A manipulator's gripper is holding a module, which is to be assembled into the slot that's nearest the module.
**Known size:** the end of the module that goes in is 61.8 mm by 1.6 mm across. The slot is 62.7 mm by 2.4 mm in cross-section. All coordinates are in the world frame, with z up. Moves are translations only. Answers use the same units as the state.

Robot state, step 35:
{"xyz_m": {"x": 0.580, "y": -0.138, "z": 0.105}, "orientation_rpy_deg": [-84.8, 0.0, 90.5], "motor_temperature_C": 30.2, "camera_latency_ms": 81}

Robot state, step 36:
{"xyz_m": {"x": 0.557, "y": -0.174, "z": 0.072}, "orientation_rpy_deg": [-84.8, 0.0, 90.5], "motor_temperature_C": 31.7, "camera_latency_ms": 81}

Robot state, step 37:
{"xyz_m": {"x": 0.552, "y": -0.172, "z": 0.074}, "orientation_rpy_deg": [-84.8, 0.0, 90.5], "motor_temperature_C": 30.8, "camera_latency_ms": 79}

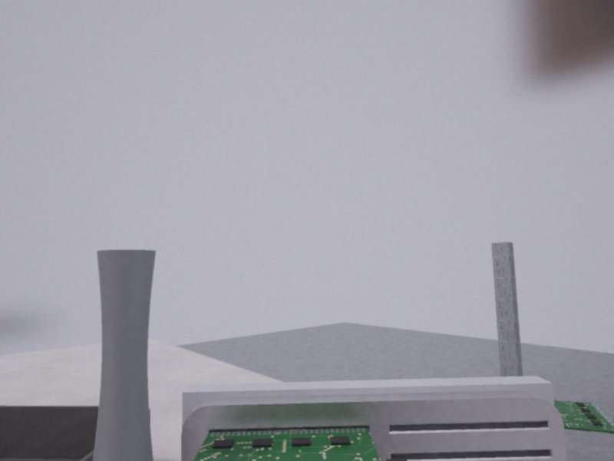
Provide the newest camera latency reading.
79 ms

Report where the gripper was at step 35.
{"x": 0.580, "y": -0.138, "z": 0.105}
